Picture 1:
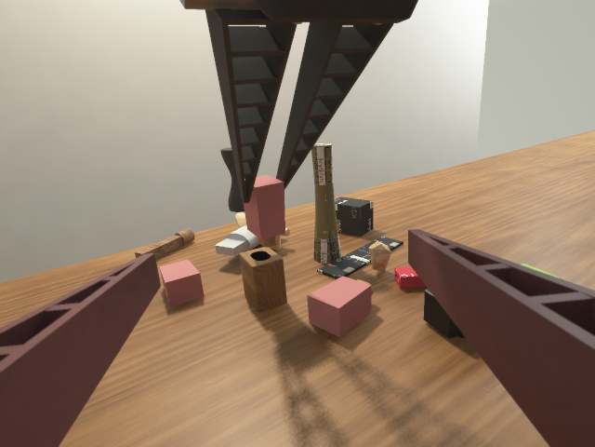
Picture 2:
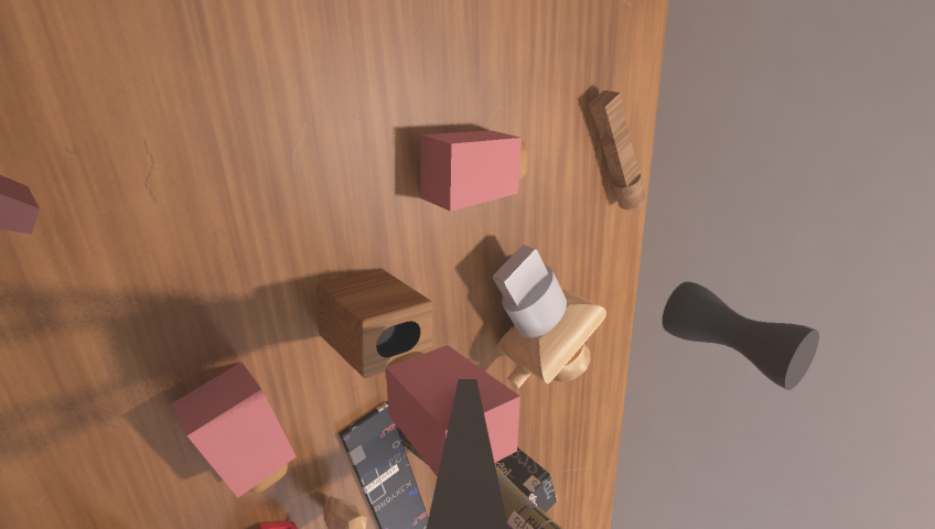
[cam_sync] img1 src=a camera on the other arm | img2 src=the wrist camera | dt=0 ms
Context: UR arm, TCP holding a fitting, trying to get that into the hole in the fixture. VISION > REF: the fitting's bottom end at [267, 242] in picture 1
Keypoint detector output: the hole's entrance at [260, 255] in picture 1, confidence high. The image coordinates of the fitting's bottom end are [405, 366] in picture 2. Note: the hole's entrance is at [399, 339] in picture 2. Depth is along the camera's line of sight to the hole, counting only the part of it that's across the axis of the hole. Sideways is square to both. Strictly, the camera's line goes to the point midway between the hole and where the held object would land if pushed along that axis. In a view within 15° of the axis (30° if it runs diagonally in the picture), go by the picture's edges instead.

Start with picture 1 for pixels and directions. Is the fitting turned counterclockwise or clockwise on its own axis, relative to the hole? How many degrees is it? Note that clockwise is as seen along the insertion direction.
Counterclockwise, 2.9°
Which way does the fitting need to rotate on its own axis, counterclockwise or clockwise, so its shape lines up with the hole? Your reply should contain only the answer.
Clockwise
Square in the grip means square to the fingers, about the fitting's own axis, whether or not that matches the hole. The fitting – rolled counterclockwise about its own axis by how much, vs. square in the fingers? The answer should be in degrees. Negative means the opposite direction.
0.0
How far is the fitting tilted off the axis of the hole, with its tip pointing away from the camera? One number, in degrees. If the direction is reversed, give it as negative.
2.6
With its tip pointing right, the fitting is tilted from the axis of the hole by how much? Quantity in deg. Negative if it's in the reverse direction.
-0.9
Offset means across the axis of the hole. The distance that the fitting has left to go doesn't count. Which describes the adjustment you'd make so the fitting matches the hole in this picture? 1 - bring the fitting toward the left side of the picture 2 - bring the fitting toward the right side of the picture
1
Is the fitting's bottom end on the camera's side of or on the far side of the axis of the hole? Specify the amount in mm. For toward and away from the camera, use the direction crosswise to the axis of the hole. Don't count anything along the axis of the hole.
Camera's side, 1.7 mm
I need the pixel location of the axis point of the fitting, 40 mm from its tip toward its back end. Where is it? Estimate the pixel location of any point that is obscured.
[261, 181]
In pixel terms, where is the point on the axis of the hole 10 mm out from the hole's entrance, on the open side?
[258, 241]
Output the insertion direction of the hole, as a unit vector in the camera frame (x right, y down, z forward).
[0.08, 0.95, 0.32]
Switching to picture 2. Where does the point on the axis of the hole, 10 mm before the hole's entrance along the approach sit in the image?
[416, 352]
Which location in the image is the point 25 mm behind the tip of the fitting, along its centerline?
[449, 409]
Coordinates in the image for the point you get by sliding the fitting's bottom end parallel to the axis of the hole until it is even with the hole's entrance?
[390, 353]
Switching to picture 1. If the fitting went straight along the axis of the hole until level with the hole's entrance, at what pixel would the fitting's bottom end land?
[268, 255]
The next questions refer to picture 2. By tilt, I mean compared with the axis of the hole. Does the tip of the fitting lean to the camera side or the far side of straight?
It leans to the far side, by 1.9°.
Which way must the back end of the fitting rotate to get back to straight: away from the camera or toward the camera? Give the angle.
Away from the camera, 1.9°
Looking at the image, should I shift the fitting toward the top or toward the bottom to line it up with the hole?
Shift it toward the top of the image.
